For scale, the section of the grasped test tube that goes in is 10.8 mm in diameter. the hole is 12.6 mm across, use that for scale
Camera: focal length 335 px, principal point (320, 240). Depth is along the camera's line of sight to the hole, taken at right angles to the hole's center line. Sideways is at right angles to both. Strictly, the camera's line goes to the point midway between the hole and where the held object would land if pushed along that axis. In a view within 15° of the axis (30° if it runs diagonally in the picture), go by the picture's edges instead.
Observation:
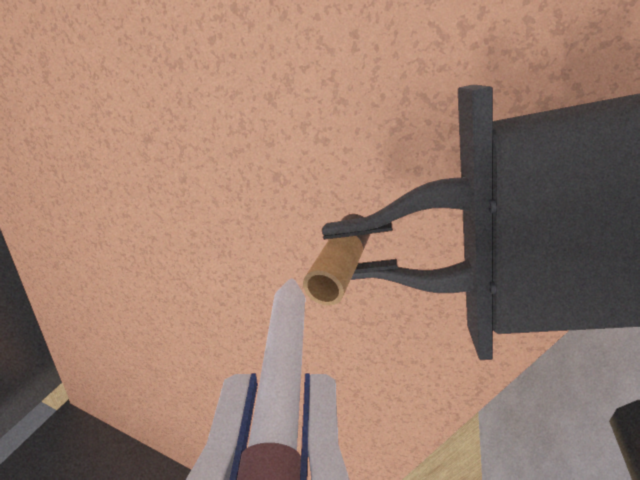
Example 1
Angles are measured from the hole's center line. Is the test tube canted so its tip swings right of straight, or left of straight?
Left
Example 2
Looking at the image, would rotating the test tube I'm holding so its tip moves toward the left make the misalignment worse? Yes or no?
Yes
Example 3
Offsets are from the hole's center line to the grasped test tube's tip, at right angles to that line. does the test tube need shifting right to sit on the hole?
yes
